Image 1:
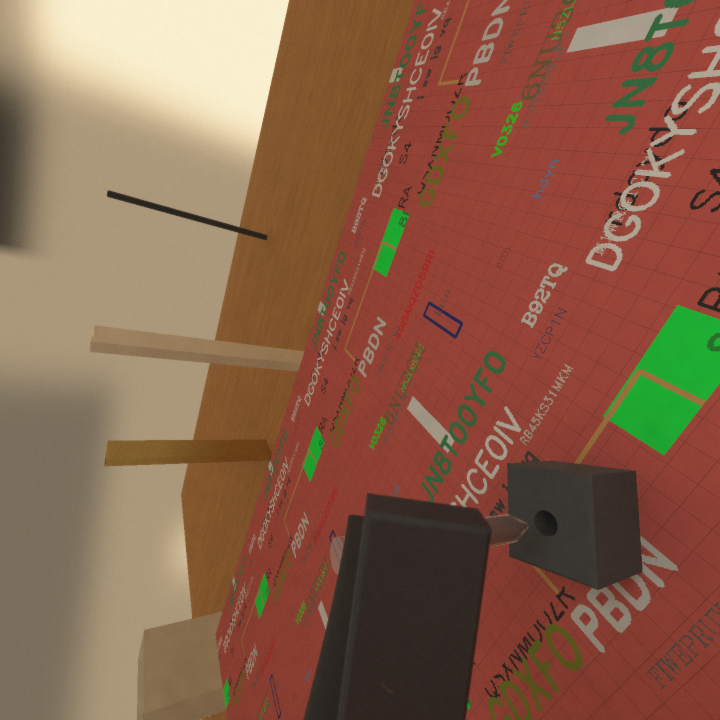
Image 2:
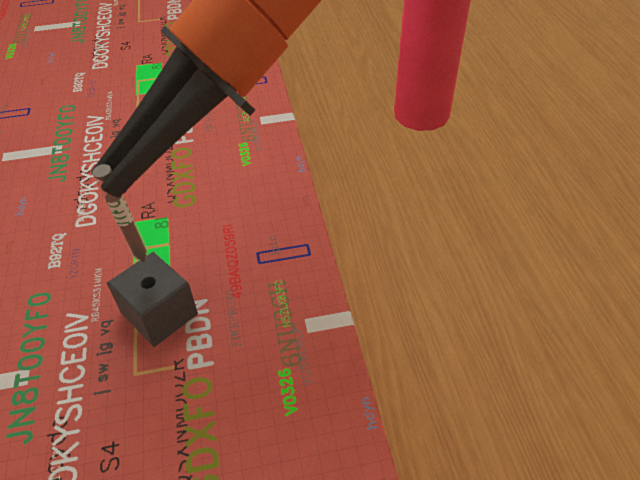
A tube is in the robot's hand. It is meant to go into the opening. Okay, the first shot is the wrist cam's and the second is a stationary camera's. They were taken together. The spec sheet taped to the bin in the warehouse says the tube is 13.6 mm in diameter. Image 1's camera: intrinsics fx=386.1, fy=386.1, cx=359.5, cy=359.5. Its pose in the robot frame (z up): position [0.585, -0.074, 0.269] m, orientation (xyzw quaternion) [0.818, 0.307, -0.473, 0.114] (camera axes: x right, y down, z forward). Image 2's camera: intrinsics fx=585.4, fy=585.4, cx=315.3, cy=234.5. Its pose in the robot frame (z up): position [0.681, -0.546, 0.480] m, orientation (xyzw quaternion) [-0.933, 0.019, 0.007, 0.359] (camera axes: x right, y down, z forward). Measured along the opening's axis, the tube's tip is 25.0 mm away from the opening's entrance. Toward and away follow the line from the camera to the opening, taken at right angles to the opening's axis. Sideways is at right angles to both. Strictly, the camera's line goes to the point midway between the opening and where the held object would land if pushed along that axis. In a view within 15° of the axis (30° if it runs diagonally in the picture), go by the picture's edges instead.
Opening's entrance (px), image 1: (545, 523)
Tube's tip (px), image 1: (525, 525)
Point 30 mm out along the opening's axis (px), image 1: (512, 530)
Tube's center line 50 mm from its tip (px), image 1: (455, 536)
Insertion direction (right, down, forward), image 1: [0.84, 0.10, 0.53]
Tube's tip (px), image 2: (144, 261)
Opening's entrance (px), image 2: (148, 282)
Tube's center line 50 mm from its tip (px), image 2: (126, 224)
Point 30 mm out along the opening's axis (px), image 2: (140, 262)
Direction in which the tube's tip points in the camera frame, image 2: [0.06, 0.64, 0.76]
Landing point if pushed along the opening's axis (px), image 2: (150, 278)
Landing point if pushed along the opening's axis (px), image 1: (552, 520)
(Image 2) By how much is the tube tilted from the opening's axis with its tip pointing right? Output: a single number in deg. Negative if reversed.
3
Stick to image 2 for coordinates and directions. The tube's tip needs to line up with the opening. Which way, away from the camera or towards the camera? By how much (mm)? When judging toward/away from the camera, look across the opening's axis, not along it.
Towards, 4.0 mm
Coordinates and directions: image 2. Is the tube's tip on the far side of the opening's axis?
Yes
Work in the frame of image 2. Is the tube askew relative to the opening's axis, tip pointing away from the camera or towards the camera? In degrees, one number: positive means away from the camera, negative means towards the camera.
1
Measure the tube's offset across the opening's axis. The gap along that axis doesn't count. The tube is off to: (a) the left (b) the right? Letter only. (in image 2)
b
